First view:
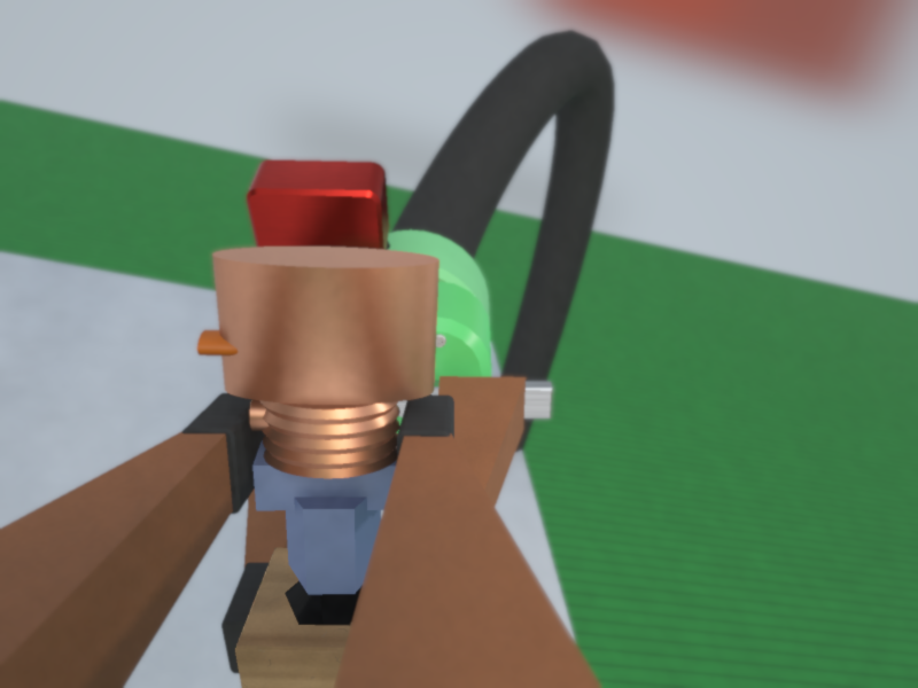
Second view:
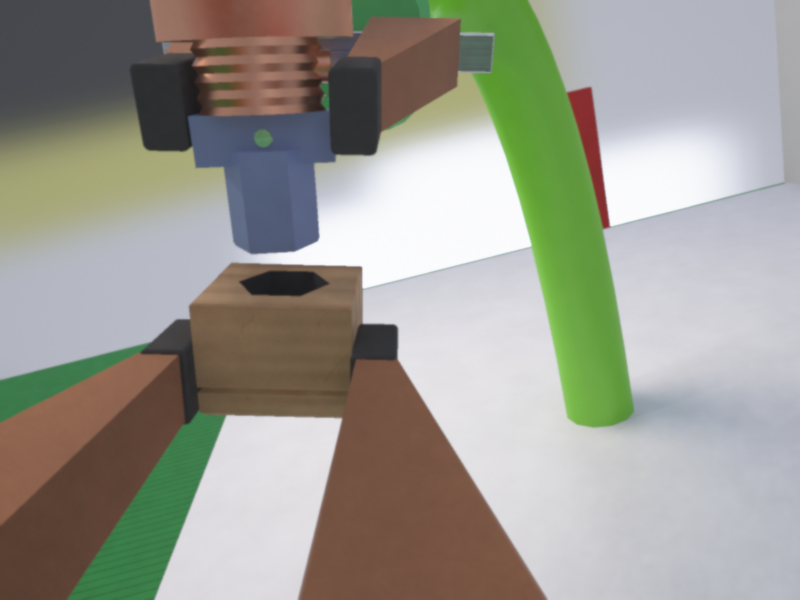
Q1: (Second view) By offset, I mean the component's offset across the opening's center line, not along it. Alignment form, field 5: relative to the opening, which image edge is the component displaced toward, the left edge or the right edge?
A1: Left edge
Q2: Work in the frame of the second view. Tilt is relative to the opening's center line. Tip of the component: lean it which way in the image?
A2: Left
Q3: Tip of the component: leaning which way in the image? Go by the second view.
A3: Right
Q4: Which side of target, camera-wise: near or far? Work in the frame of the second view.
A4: Far.
